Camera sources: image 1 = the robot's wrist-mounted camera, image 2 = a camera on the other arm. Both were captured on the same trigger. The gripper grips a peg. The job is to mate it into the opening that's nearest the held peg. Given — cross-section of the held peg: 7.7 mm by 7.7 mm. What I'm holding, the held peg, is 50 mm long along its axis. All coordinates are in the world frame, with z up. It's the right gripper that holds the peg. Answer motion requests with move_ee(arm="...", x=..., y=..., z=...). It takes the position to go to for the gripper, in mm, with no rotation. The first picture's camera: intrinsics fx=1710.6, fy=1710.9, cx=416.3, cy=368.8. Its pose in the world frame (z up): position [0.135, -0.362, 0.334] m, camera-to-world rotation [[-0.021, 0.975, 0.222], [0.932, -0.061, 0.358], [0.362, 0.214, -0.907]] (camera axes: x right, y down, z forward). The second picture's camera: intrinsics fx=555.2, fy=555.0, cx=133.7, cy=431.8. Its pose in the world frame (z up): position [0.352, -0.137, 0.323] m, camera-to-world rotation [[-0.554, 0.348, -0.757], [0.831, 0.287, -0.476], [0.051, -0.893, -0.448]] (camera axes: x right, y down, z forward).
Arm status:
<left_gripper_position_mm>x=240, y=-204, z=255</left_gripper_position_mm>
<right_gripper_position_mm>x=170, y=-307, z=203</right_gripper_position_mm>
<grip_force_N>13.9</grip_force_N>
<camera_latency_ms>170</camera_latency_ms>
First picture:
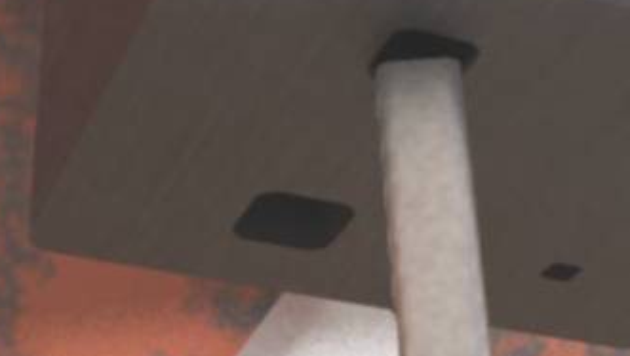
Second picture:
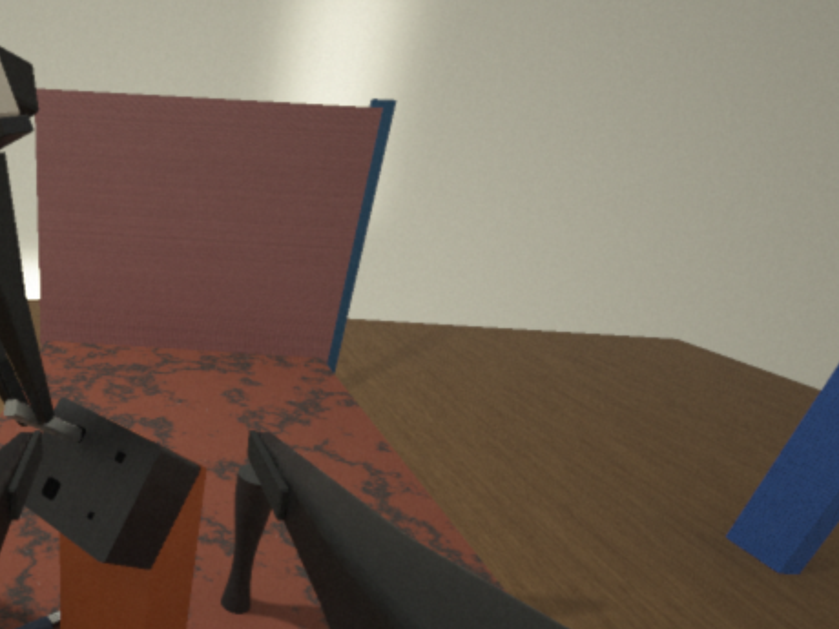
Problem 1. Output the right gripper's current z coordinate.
203 mm
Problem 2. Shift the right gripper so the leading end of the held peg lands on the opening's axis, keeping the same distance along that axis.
move_ee(arm="right", x=169, y=-307, z=204)
